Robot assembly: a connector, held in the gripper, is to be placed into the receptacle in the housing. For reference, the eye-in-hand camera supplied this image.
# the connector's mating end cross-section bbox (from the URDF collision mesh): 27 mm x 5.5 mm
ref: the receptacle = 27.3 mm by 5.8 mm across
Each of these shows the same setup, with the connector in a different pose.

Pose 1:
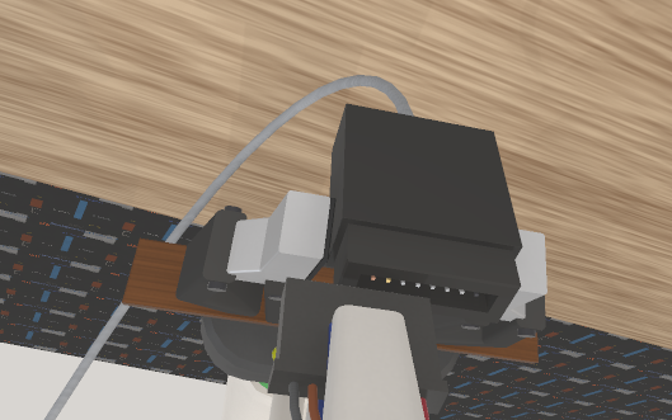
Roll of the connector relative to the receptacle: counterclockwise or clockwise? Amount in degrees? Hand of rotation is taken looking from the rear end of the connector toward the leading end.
0°
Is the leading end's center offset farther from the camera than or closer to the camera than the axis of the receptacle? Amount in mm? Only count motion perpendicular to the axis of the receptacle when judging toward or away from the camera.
Closer, 4.2 mm
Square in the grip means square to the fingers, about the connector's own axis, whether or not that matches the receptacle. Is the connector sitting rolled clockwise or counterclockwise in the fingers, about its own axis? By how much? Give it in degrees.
0°
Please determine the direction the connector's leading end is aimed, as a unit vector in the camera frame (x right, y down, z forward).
[-0.02, -0.48, 0.88]

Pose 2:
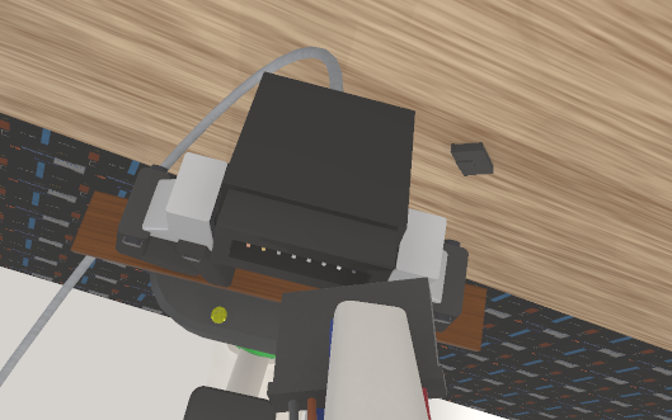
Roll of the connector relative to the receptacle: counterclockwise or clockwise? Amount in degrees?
Counterclockwise, 24°
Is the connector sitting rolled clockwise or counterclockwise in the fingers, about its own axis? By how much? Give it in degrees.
Counterclockwise, 24°
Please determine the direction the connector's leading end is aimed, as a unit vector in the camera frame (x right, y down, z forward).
[0.00, -0.57, 0.82]

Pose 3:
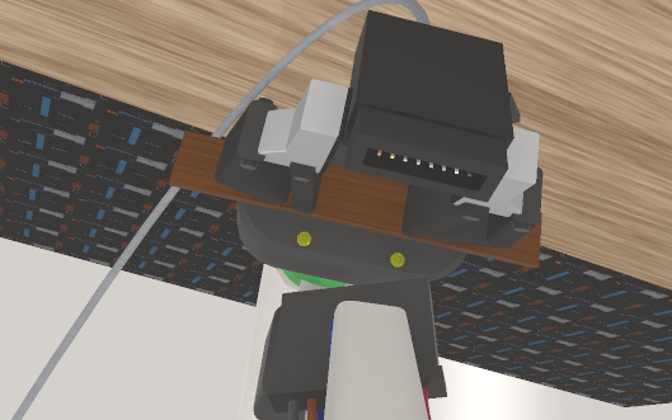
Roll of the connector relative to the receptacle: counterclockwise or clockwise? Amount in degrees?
Counterclockwise, 24°
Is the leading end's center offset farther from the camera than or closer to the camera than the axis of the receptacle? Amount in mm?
Closer, 0.8 mm
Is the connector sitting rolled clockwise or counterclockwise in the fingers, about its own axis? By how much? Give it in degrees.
Counterclockwise, 24°
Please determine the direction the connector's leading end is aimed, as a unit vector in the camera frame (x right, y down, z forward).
[0.00, -0.57, 0.82]

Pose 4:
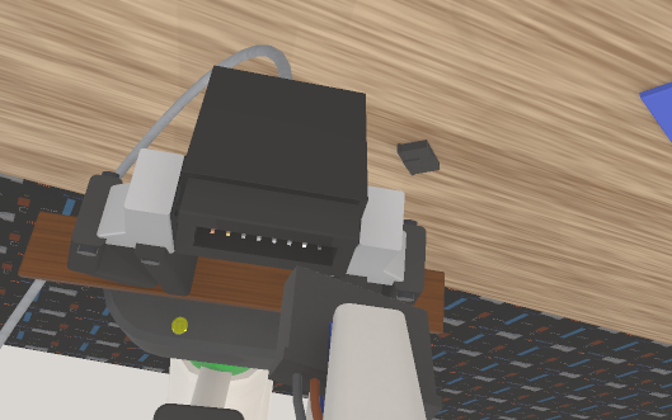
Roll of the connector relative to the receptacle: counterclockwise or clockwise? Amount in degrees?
Clockwise, 14°
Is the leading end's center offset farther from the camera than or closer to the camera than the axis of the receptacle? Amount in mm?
Farther, 2.6 mm
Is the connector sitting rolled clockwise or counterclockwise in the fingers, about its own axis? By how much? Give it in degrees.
Clockwise, 14°
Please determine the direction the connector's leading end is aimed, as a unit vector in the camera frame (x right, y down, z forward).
[0.01, -0.50, 0.86]

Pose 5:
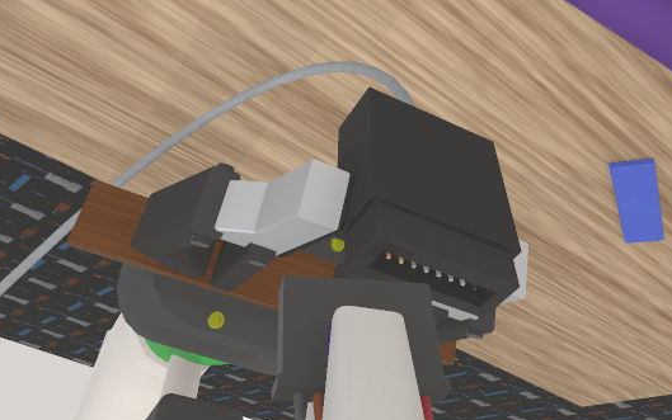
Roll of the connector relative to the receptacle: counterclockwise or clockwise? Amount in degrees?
Counterclockwise, 16°
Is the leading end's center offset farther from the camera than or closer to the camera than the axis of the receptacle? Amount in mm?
Closer, 10.7 mm
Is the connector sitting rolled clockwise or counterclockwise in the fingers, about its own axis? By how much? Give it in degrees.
0°
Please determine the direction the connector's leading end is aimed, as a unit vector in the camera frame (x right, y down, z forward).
[-0.07, -0.66, 0.75]

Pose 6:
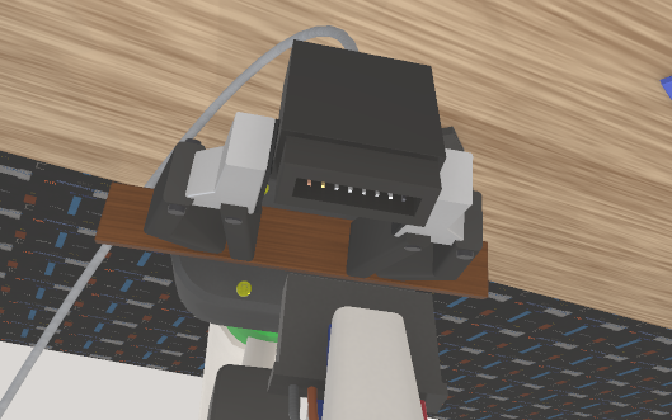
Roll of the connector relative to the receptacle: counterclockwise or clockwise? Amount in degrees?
0°
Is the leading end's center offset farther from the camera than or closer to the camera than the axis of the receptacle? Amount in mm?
0.0 mm
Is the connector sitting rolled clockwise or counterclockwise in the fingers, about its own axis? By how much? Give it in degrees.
0°
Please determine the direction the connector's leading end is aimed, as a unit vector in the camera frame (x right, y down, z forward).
[0.00, -0.57, 0.82]

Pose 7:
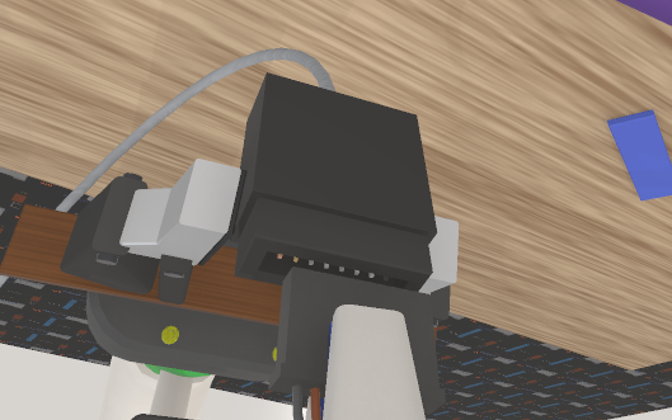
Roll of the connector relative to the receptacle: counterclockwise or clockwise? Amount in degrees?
0°
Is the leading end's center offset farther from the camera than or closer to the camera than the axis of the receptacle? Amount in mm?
Farther, 2.2 mm
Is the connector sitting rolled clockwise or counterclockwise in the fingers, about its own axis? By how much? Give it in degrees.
Clockwise, 9°
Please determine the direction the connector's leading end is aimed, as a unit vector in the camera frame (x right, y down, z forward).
[0.00, -0.66, 0.75]

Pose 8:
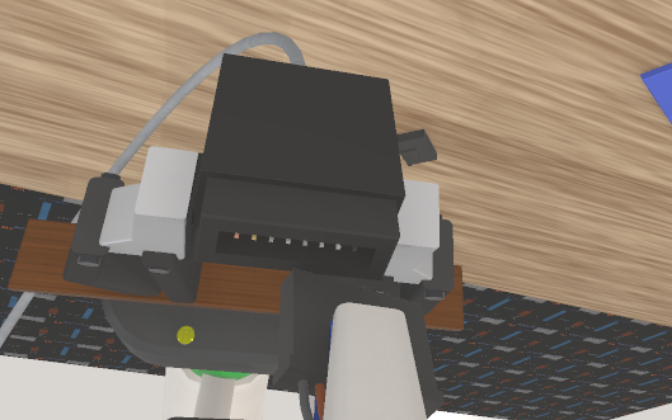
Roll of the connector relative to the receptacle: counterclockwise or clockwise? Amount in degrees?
Clockwise, 16°
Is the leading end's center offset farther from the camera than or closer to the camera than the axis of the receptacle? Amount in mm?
Farther, 12.9 mm
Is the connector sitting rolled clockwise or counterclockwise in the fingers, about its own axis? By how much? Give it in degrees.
Clockwise, 16°
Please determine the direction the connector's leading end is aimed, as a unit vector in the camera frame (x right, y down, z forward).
[-0.07, -0.54, 0.84]
